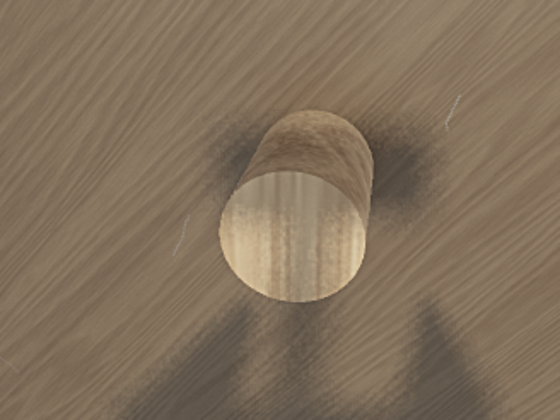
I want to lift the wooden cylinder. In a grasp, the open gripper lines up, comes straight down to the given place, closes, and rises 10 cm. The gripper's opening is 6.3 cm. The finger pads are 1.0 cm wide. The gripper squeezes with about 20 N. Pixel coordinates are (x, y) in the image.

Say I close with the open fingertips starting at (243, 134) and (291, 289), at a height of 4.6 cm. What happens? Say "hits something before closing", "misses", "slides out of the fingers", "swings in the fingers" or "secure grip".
secure grip
